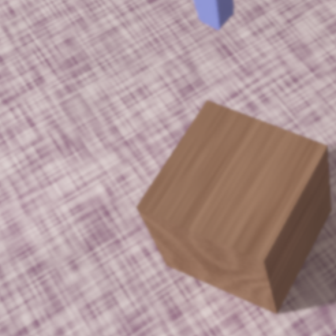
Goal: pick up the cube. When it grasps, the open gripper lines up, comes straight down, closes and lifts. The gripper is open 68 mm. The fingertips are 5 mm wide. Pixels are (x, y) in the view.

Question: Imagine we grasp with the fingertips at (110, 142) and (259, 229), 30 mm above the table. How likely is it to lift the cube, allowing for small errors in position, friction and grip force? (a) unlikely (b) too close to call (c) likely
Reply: a
